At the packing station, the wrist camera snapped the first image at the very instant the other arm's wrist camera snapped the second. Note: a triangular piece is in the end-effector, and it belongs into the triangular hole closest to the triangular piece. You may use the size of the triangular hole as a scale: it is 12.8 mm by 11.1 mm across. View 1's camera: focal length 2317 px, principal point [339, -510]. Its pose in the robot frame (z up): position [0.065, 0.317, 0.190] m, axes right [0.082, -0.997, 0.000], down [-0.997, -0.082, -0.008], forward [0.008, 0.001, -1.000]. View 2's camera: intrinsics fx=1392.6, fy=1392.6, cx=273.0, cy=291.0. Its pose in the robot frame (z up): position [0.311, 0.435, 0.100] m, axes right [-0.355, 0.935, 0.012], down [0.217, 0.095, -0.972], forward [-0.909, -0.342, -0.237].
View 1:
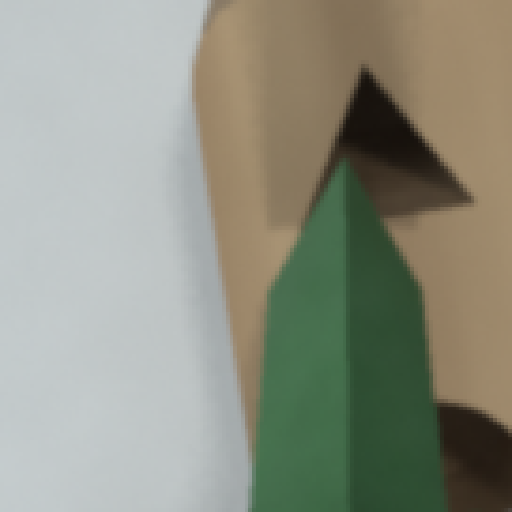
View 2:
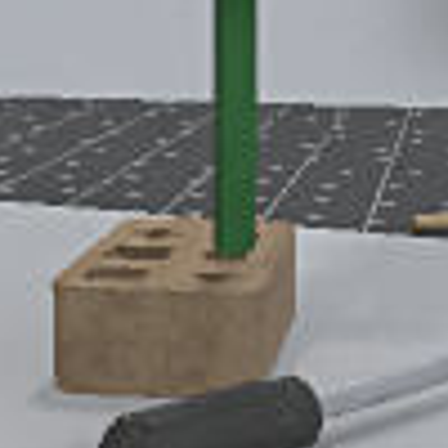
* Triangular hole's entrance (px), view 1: [380, 166]
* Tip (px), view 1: [345, 245]
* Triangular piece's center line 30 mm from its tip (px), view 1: [347, 418]
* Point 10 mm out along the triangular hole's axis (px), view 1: [382, 209]
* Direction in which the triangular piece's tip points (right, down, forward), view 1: [0.00, 0.01, 1.00]
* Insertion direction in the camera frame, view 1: [0.00, 0.01, 1.00]
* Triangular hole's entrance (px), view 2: [215, 277]
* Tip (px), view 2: [230, 251]
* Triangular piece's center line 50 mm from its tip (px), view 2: [231, 35]
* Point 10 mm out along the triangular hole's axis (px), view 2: [215, 235]
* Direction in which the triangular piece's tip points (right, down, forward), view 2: [-0.01, 0.97, 0.23]
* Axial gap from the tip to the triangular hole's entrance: 6 mm
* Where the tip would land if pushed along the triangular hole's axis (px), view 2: [230, 274]
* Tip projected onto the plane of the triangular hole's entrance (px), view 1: [345, 220]
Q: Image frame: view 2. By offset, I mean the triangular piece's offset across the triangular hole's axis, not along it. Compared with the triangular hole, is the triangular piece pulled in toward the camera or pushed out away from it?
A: Pushed out
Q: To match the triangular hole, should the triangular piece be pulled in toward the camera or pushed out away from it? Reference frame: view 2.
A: Pulled in
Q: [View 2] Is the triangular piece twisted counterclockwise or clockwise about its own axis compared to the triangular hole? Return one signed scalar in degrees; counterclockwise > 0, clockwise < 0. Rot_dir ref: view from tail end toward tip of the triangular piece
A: -9
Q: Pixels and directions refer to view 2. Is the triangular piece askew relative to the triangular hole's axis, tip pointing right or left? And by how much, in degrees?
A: 0°
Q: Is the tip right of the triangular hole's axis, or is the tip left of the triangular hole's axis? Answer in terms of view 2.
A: Right
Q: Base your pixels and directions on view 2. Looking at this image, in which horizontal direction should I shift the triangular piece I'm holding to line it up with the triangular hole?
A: To the left.
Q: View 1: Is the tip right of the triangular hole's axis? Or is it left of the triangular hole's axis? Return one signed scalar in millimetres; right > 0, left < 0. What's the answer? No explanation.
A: -3
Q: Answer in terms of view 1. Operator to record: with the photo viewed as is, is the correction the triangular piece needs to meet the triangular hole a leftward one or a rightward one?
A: Rightward
